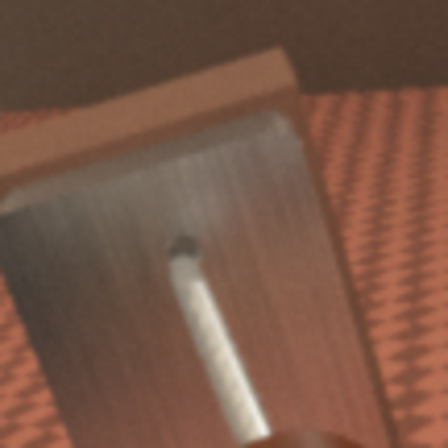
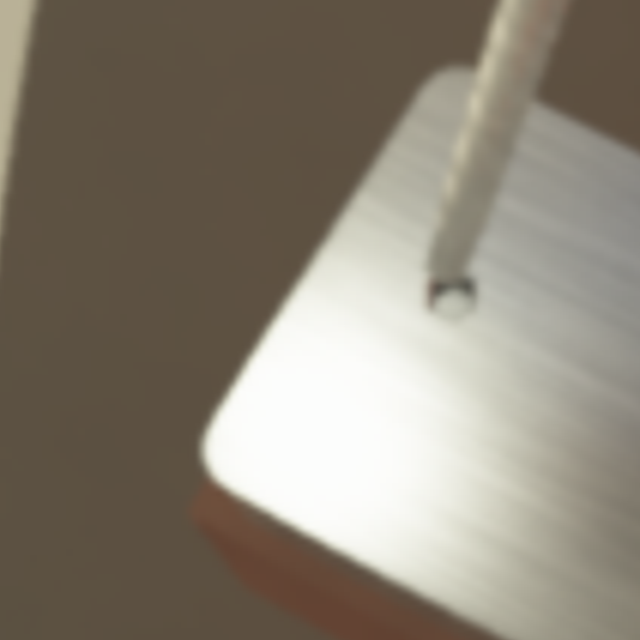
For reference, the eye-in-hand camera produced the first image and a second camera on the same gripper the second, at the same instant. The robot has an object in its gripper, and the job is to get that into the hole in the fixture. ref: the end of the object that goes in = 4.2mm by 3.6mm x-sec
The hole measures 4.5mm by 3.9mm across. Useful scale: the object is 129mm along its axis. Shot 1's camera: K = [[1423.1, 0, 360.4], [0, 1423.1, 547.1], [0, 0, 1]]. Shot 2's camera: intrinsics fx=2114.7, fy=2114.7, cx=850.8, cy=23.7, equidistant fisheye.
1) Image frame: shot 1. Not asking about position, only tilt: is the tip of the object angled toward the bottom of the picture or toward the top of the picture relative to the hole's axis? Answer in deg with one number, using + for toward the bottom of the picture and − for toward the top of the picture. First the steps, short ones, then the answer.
Tip at [183, 268]
30 mm back along its center line: [222, 360]
If it were straight, that would be at [183, 340]
The difference has a component of 22.9 px toward the bottom of the picture
At about 8.27 px/mm, that's 22.9 / 8.27 = 2.8 mm
Its back end leans asin(2.8 / 30) = 5° that way, so its tip points toward the top of the picture
Final answer: -5
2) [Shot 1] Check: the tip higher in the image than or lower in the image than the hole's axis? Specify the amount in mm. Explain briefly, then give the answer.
Tip at [183, 268], hole at [183, 252]
Gap along the axis ≈ 8.2 mm
Pushed straight in, it lands at [183, 252]
Its miss has a component of 0.1 px toward the top of the picture
Scale that way ≈ 7.12 px/mm
Offset = 0.1 / 7.12 = 0.0 mm
Final answer: 0.0 mm
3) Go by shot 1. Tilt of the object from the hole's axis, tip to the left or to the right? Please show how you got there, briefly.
Tip at [183, 268]
30 mm back along its center line: [222, 360]
If it were straight, that would be at [183, 340]
The difference has a component of 38.1 px to the right
At about 8.7 px/mm, that's 38.1 / 8.7 = 4.4 mm
Its back end leans asin(4.4 / 30) = 8° that way, so its tip points to the left
Final answer: left
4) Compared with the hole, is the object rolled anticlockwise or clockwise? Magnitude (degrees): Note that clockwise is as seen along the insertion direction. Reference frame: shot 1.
Can't tell exactly from this view: somewhere between 31 deg clockwise and 1 deg anticlockwise. A closer look or another angle would help.
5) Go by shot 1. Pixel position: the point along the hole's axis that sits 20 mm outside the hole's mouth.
[183, 294]
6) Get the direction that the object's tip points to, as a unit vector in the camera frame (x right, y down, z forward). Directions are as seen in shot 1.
[-0.26, -0.52, 0.82]
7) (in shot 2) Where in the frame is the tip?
[447, 264]
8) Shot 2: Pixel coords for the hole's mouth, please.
[451, 295]
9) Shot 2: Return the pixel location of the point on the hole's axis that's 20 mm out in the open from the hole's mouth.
[440, 215]
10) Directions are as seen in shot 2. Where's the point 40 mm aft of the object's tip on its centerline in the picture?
[517, 50]
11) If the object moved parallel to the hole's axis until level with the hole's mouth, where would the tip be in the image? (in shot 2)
[451, 294]
